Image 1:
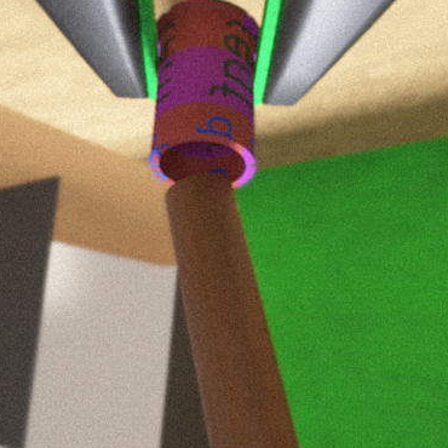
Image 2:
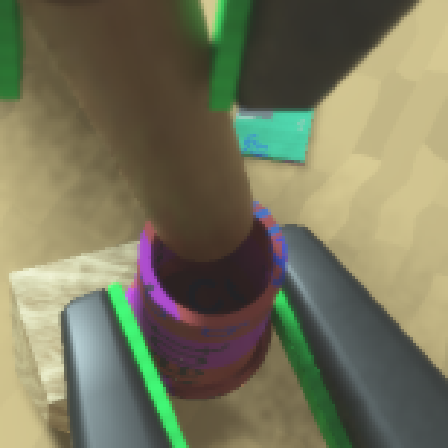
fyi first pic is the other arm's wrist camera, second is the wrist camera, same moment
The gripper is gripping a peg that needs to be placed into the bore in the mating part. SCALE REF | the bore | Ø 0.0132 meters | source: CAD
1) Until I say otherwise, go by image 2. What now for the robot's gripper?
Tilt the peg's rear end 9° to the right and 10° further from the camera, pivoting on its tip. Move the peg 2 mm to the right and 4 mm nearer to the camera. Then guide it straight in.
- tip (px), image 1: (198, 193)
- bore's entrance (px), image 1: (202, 166)
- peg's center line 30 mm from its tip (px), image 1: (240, 384)
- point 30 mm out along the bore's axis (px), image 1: (194, 366)
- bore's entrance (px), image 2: (213, 256)
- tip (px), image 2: (203, 211)
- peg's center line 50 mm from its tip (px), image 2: (126, 29)
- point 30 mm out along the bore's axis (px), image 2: (243, 133)
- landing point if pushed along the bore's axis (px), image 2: (201, 219)
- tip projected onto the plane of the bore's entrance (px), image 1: (199, 180)
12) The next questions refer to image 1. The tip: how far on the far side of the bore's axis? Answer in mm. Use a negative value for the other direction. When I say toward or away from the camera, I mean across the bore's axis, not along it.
4
